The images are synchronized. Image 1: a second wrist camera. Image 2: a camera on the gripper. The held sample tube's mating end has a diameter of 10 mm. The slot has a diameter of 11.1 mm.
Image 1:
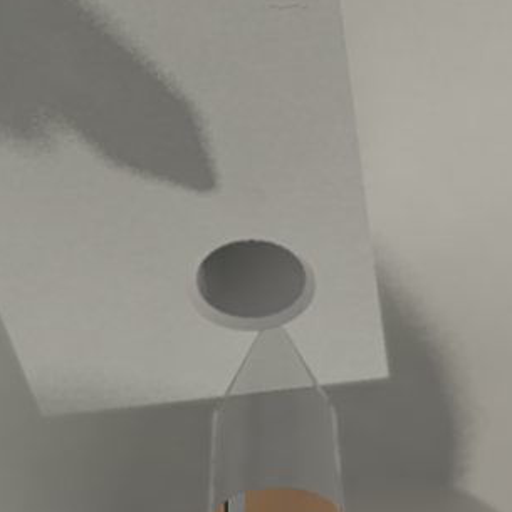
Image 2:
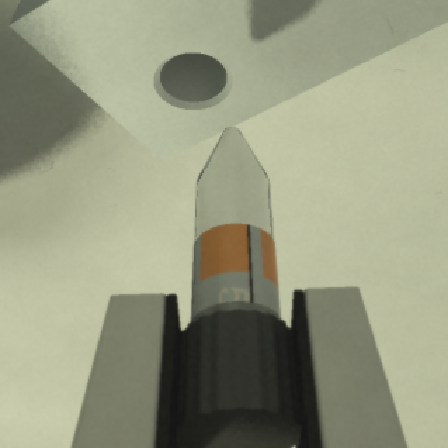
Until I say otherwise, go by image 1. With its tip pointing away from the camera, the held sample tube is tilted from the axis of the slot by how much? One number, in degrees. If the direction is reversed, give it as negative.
0
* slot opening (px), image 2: (193, 82)
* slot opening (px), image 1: (251, 286)
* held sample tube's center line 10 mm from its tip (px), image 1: (274, 433)
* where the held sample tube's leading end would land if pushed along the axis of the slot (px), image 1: (271, 243)
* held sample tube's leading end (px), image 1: (272, 334)
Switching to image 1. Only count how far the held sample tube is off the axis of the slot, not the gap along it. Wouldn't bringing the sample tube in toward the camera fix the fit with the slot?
No
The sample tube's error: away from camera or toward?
Toward the camera.
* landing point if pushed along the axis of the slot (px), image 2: (230, 78)
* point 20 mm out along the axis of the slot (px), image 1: (250, 465)
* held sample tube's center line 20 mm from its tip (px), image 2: (234, 263)
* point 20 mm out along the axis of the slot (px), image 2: (187, 187)
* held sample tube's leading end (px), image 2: (231, 132)
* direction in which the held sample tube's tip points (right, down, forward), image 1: [-0.03, -0.53, 0.85]
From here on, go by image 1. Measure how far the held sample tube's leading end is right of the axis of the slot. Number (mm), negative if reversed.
2.0
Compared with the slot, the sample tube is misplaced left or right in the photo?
Right
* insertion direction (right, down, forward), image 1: [-0.03, -0.53, 0.85]
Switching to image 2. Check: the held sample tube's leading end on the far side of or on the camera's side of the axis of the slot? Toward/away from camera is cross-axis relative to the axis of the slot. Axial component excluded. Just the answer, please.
camera's side
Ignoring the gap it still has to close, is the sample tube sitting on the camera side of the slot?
Yes
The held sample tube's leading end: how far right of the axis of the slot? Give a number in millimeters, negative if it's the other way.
6.1
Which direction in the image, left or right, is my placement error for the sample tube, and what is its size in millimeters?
Right, 6.1 mm
